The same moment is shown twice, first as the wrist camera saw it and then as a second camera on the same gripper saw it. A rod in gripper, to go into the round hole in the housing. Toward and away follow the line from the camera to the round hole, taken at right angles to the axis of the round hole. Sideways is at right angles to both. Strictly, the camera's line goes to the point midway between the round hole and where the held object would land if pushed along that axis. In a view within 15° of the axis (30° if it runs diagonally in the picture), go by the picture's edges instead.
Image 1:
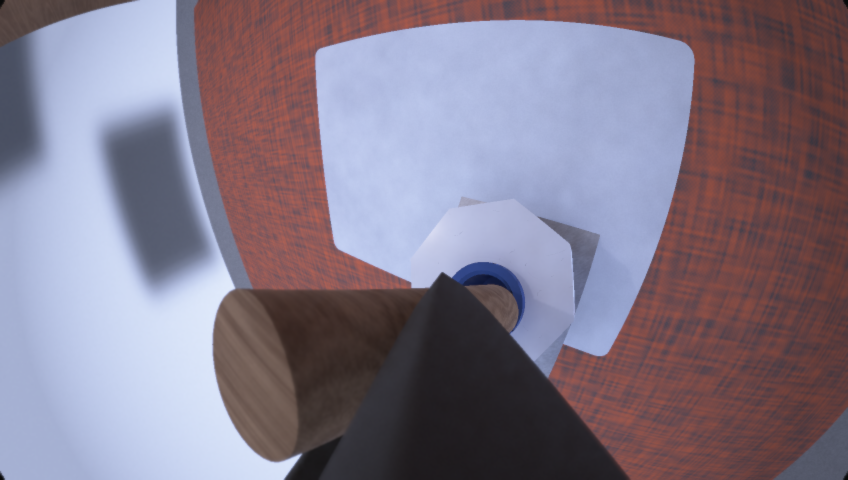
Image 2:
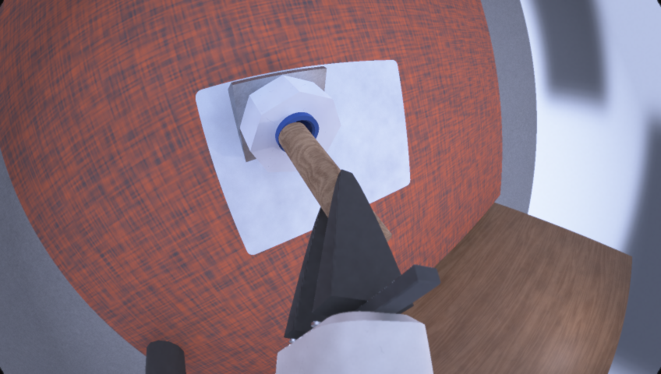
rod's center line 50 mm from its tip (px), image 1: (451, 326)
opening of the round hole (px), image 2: (299, 135)
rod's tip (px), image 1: (491, 312)
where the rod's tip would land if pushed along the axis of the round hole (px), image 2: (292, 135)
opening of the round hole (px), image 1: (481, 303)
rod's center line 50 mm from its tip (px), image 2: (317, 169)
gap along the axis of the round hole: 0.1 mm
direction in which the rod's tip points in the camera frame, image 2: [-0.50, -0.69, 0.52]
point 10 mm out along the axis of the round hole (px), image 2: (303, 141)
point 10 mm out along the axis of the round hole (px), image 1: (475, 305)
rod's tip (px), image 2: (292, 135)
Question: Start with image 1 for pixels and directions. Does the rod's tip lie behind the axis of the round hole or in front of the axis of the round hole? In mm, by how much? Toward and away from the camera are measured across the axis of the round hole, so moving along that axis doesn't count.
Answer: in front, 3.8 mm
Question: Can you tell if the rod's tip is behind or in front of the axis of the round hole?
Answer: in front
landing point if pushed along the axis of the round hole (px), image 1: (491, 312)
